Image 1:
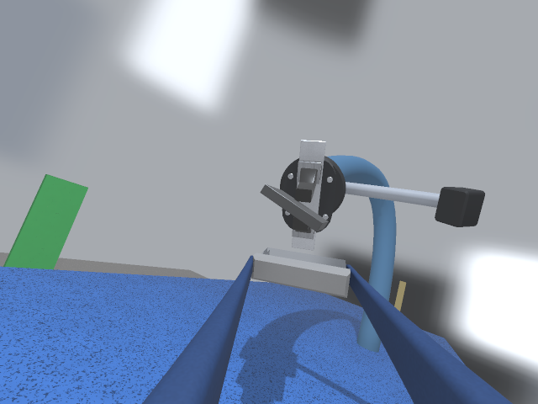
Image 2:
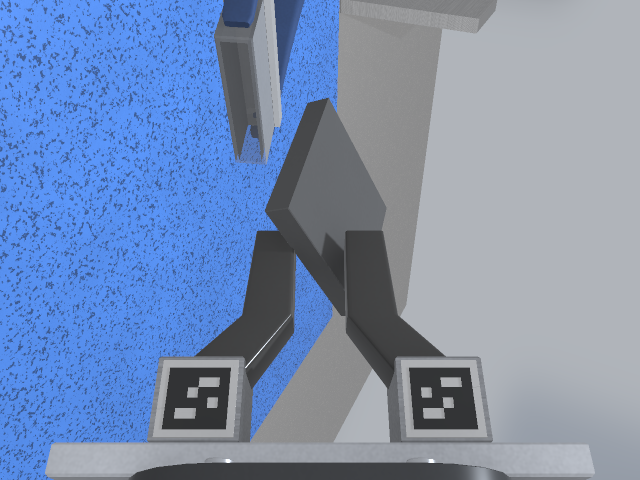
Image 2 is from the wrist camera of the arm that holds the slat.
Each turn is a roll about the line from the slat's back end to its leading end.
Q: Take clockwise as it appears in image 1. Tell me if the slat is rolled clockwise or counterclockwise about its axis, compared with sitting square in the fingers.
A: Clockwise

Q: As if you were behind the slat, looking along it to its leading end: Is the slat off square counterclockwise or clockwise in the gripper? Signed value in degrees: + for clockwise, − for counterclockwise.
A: -26

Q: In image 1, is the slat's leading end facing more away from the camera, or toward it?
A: Toward

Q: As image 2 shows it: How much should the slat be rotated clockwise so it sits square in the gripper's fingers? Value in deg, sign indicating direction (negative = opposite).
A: 26
